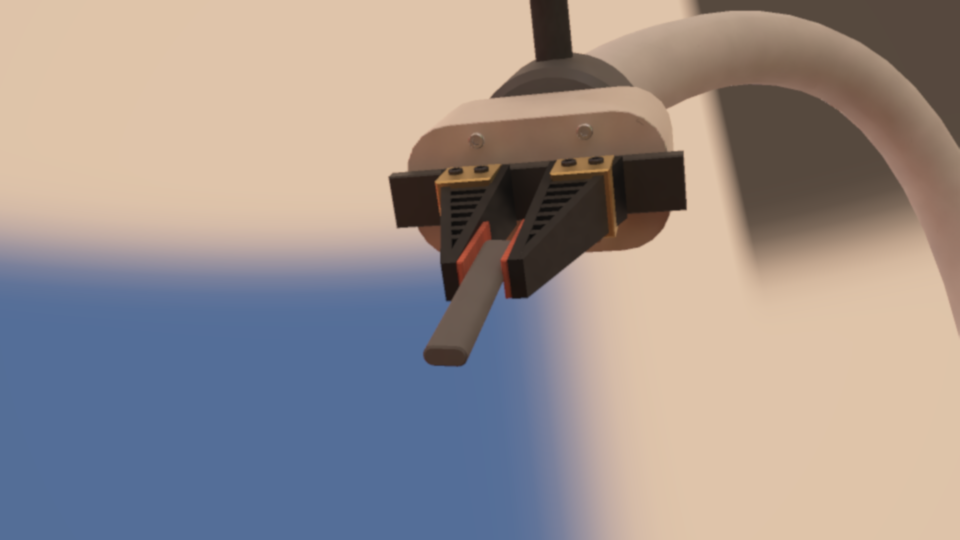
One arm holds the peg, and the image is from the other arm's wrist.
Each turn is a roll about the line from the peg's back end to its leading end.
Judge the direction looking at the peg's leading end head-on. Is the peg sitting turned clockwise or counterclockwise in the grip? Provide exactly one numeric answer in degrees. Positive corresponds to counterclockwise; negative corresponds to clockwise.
-5
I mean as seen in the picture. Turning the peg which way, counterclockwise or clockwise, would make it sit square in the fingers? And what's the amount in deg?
counterclockwise, 5°
